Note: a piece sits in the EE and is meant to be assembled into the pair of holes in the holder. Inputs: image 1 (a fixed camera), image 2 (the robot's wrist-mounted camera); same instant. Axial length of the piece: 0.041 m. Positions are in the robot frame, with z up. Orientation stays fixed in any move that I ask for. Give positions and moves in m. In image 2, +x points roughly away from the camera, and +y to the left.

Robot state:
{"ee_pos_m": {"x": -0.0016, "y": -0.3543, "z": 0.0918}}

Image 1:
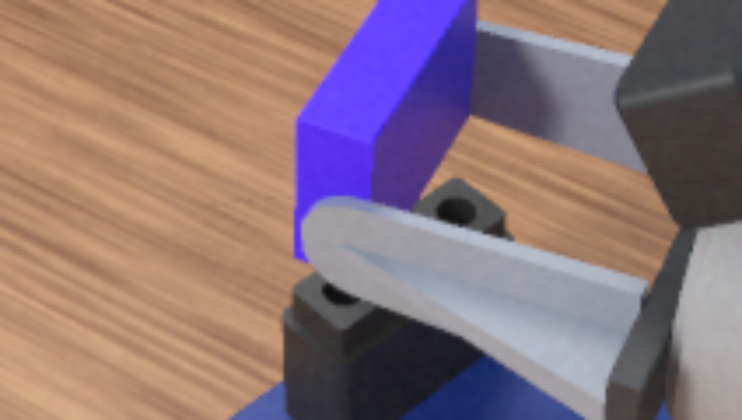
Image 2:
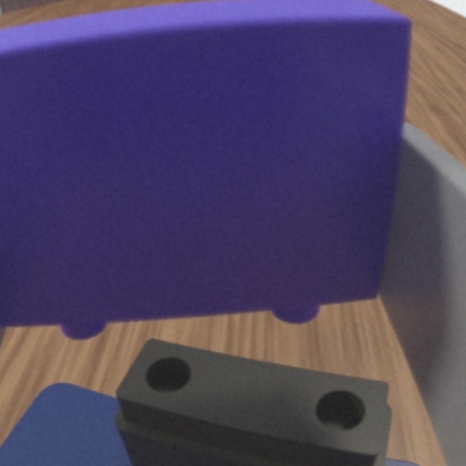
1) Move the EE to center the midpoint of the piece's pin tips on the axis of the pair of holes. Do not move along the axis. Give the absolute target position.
{"x": -0.0025, "y": -0.3625, "z": 0.0918}
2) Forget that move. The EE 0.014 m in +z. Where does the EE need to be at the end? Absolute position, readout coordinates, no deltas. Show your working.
Now at {"x": -0.0016, "y": -0.3543, "z": 0.0918}
Move by {"x": 0.0000, "y": 0.0000, "z": 0.0140}
x: -0.0016 + 0.0000 = -0.0016
y: -0.3543 + 0.0000 = -0.3543
z: 0.0918 + 0.0140 = 0.1058
=> {"x": -0.0016, "y": -0.3543, "z": 0.1058}
